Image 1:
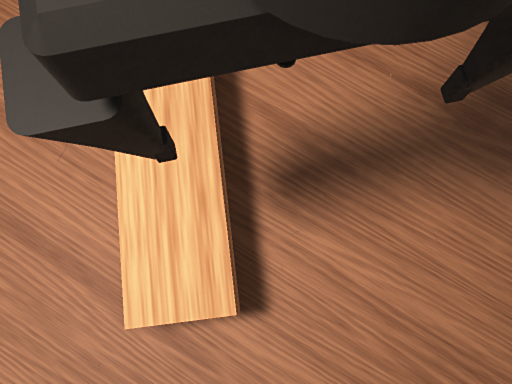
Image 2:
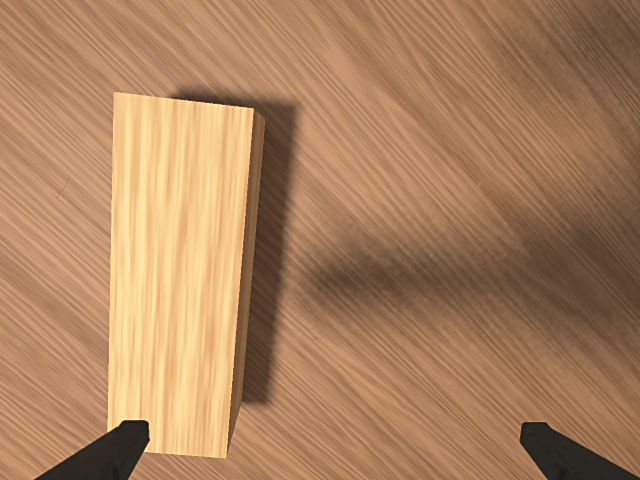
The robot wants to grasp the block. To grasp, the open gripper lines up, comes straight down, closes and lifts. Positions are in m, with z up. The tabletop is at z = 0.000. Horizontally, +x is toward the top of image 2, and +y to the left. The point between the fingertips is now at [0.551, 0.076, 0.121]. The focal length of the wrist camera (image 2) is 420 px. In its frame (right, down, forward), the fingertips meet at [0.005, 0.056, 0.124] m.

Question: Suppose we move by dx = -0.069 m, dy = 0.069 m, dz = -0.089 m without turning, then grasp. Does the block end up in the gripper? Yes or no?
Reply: No

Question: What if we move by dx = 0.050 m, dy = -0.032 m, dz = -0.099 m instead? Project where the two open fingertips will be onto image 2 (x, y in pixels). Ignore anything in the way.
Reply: [279, 213] and [493, 217]

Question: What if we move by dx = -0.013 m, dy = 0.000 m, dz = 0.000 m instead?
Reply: [153, 469] and [515, 469]

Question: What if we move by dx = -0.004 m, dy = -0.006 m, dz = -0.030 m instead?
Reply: [199, 387] and [496, 389]
